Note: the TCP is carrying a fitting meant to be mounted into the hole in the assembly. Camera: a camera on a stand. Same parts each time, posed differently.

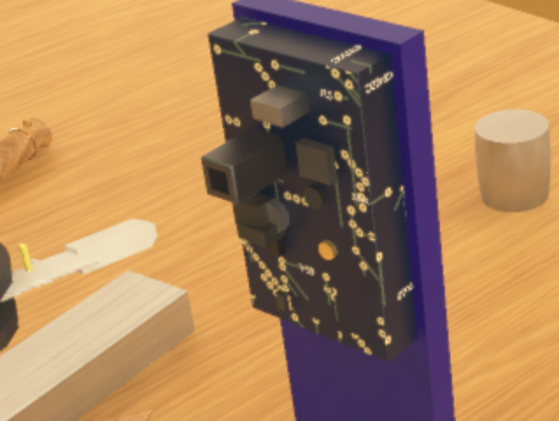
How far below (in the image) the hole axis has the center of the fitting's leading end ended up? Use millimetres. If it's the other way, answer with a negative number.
+1.4
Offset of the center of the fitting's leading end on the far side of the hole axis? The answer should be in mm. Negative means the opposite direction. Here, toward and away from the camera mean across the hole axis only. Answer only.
-3.4
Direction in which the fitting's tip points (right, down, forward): [0.72, -0.34, 0.60]

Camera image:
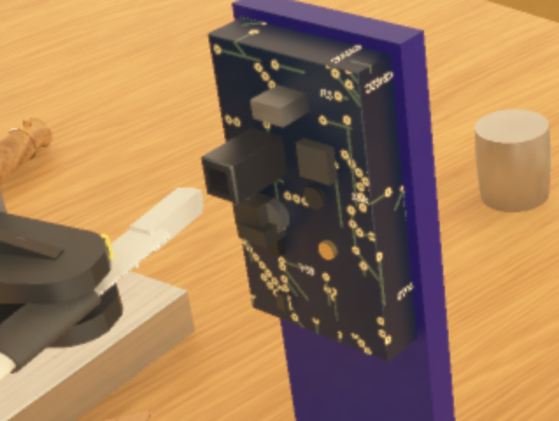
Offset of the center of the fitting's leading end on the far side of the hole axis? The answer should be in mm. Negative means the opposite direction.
-1.9
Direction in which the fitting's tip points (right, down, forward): [0.49, -0.52, 0.70]

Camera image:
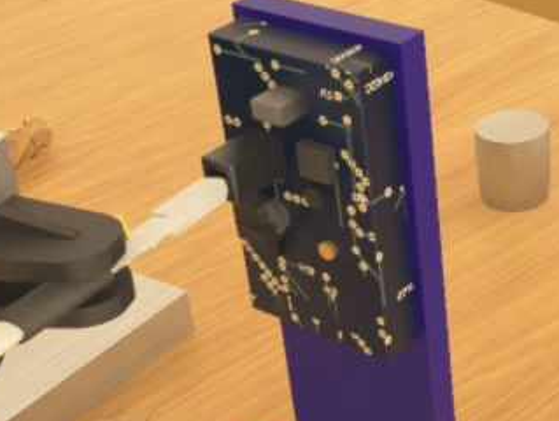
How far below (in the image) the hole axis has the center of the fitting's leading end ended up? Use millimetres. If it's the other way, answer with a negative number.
+0.8
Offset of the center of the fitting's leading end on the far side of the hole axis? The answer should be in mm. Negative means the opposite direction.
-1.3
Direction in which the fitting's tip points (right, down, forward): [0.55, -0.48, 0.68]

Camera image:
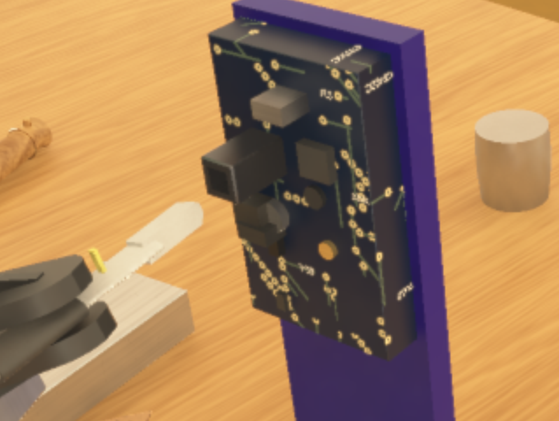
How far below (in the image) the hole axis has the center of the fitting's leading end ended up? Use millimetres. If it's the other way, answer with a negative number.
+2.4
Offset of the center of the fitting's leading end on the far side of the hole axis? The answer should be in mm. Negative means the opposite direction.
+1.6
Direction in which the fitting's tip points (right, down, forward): [0.55, -0.53, 0.65]

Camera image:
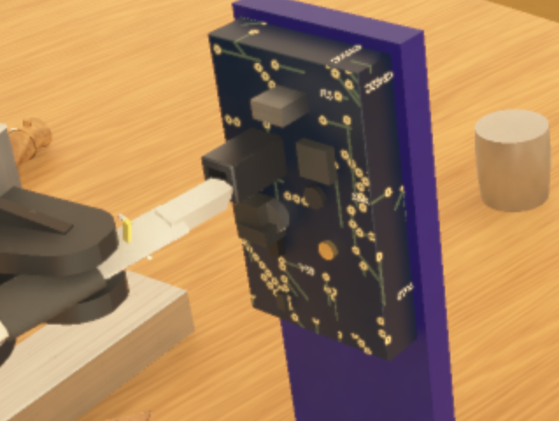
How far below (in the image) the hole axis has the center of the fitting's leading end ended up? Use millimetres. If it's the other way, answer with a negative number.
+2.3
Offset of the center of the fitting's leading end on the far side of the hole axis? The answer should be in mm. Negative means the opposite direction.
-3.0
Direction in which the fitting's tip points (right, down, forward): [0.64, -0.43, 0.64]

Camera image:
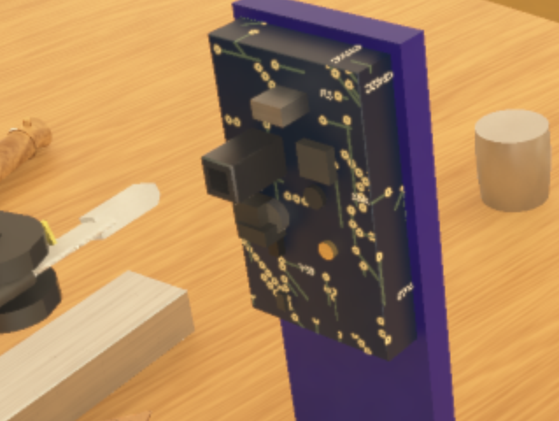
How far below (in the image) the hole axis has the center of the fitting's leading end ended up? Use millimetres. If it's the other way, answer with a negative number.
-5.3
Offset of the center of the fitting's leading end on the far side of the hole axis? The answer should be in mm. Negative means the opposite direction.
+7.7
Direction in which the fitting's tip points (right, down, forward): [0.57, -0.47, 0.67]

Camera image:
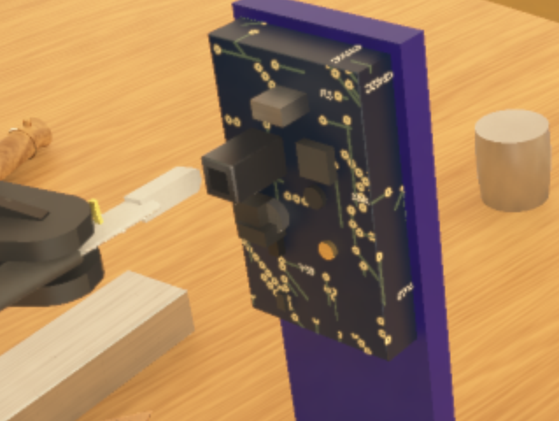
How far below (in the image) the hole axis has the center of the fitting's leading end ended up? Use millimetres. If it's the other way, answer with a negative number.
-3.7
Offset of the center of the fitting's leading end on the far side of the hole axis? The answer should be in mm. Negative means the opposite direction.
+5.3
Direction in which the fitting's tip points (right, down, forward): [0.58, -0.44, 0.68]

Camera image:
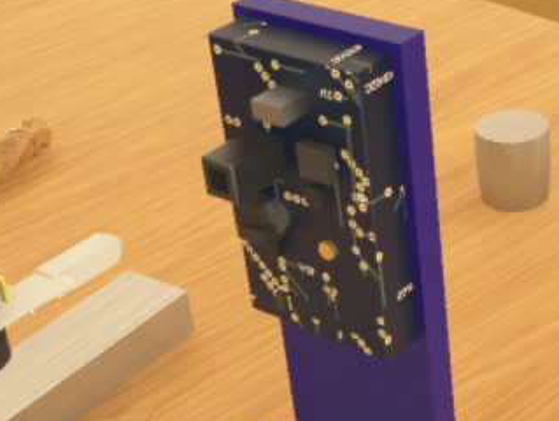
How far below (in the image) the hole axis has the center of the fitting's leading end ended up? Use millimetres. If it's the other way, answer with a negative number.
0.0
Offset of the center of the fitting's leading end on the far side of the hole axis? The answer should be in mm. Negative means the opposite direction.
0.0
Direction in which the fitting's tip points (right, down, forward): [0.58, -0.44, 0.68]
